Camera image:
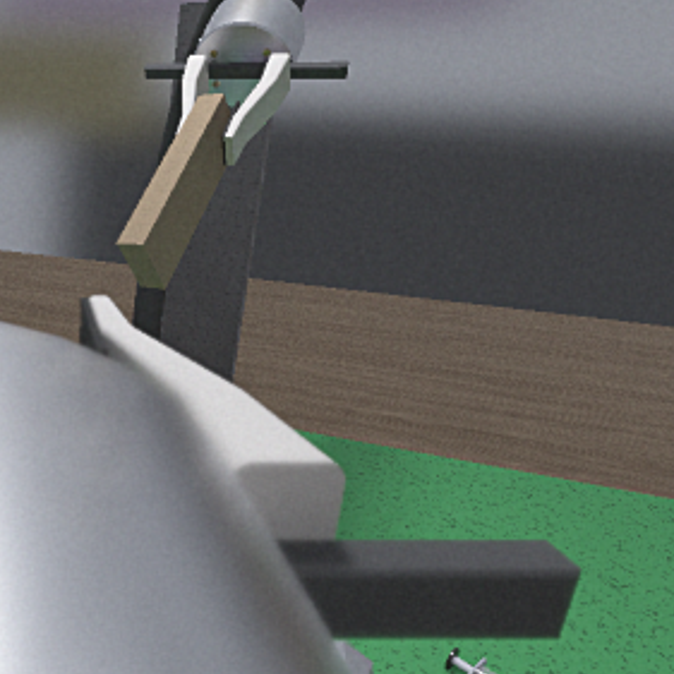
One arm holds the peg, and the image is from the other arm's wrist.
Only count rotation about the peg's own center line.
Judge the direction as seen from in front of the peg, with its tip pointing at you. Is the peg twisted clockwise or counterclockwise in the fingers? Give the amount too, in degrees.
Counterclockwise, 11.4 degrees
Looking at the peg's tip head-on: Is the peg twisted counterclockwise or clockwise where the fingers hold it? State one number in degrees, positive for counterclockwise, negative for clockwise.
11.4
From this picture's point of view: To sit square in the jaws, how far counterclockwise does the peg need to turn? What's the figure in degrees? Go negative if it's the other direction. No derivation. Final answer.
-11.4
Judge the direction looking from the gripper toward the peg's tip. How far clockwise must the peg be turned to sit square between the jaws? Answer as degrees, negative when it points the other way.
-11.4
